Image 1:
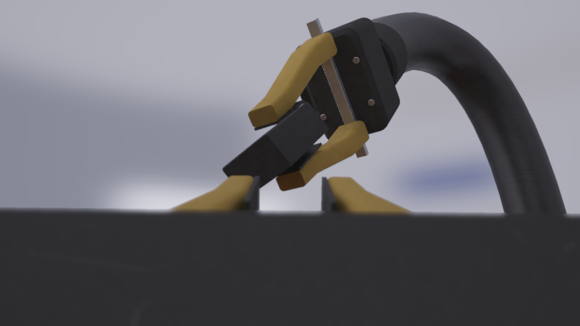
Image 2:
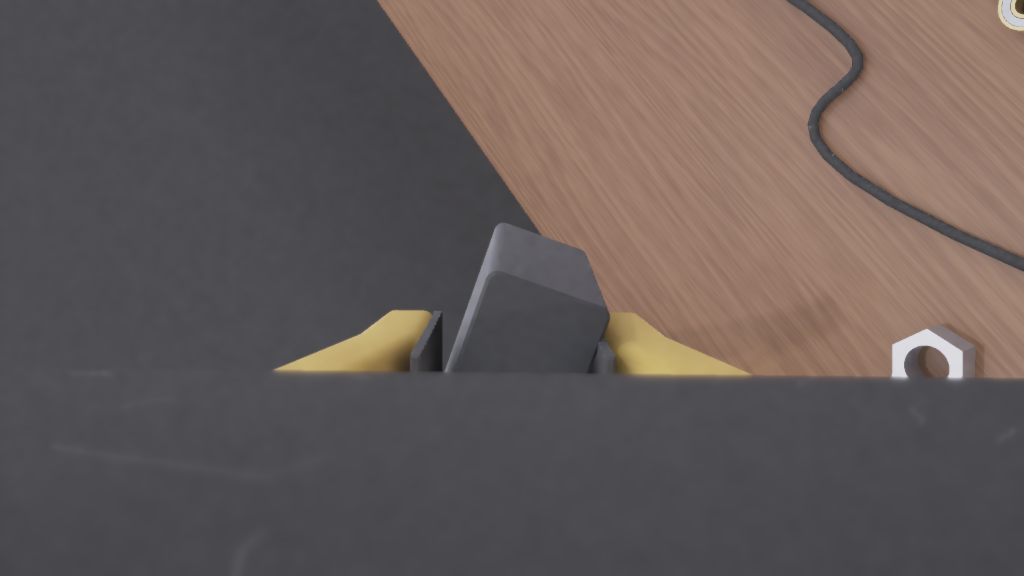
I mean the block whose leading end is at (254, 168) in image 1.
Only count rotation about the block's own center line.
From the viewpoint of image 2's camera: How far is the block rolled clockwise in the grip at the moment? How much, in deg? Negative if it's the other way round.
+19
